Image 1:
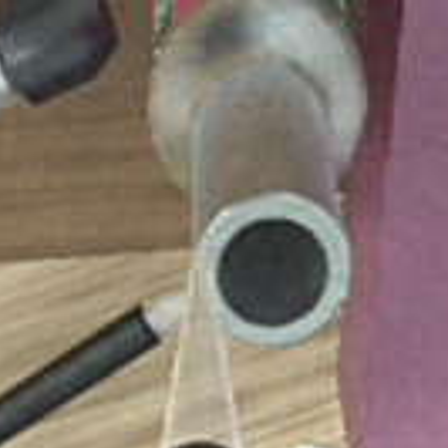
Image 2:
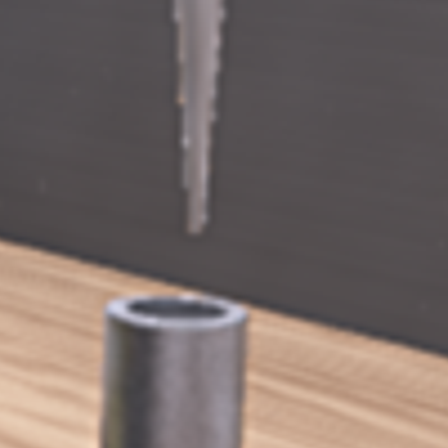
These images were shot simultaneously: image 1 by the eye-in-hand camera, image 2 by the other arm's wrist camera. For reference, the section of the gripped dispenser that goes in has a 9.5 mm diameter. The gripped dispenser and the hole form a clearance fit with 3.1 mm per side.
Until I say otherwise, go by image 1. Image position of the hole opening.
(272, 273)
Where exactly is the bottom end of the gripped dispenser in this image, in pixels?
(200, 255)
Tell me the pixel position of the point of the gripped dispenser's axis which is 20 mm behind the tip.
(200, 327)
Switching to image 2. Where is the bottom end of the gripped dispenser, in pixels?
(195, 232)
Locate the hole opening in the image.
(176, 309)
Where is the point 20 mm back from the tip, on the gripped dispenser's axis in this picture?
(197, 103)
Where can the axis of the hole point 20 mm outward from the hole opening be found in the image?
(183, 176)
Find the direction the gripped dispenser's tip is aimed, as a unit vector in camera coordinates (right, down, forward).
[-0.01, 0.99, 0.13]
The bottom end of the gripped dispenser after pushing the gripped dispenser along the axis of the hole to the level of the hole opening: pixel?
(192, 294)
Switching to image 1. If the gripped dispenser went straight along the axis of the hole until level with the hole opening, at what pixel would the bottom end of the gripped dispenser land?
(200, 226)
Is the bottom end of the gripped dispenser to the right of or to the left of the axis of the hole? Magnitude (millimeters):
9 mm left
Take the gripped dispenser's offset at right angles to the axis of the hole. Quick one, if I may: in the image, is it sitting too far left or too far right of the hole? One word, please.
left
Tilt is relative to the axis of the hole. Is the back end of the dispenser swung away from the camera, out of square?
Yes
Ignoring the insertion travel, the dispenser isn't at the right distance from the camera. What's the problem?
It's too close to the camera.
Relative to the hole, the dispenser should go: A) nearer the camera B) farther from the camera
B
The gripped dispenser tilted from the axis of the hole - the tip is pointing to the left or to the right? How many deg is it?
0°
